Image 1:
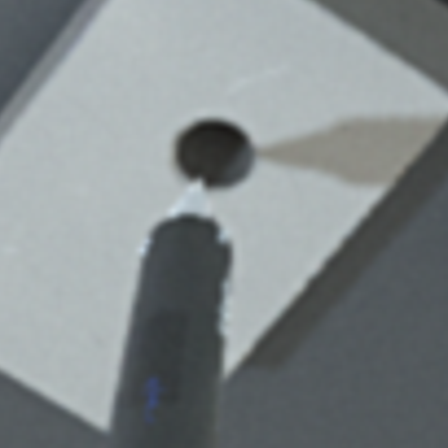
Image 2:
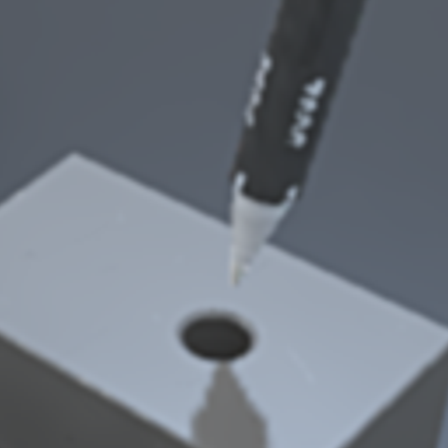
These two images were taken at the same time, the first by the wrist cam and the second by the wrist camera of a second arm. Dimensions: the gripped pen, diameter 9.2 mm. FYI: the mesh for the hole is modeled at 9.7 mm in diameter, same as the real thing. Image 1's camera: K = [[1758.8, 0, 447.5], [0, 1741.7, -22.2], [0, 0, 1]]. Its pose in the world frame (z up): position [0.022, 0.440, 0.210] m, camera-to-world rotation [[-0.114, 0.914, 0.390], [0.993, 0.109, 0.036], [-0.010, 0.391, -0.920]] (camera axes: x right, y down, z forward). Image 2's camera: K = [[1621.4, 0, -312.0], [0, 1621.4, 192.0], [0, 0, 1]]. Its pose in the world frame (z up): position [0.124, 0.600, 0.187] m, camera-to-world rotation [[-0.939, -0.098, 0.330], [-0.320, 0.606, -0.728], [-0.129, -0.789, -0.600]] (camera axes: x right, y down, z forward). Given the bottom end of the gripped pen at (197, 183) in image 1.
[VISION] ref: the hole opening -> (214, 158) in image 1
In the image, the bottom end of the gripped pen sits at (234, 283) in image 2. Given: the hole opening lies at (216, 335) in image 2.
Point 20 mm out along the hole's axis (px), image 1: (190, 246)
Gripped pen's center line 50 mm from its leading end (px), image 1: (167, 398)
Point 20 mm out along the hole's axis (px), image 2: (226, 224)
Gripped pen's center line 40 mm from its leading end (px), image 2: (305, 57)
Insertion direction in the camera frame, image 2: [0.13, 0.79, 0.60]
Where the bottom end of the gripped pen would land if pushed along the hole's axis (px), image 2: (229, 332)
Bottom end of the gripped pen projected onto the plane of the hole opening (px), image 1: (208, 145)
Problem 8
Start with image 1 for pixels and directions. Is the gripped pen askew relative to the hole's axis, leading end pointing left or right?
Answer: Left
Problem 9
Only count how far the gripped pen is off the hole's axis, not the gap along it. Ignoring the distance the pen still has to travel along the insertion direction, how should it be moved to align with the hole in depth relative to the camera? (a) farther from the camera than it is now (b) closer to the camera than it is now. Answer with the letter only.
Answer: a
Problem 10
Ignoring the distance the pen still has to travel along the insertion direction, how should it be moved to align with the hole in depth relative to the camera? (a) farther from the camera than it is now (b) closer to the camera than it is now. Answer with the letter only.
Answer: a
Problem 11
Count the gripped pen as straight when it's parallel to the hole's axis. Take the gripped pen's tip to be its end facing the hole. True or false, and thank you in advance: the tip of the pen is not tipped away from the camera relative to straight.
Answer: False
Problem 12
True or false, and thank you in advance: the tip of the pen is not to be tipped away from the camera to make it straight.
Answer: True
